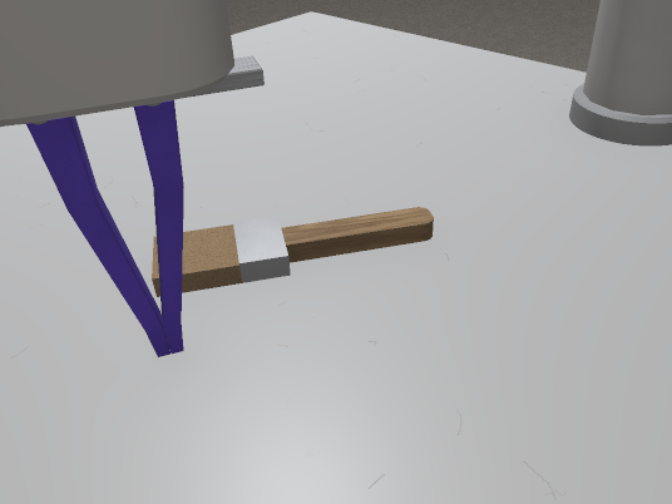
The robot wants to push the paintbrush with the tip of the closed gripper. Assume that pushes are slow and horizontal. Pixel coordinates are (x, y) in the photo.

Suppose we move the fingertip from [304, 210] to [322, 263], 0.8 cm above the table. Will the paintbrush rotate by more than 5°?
Yes.
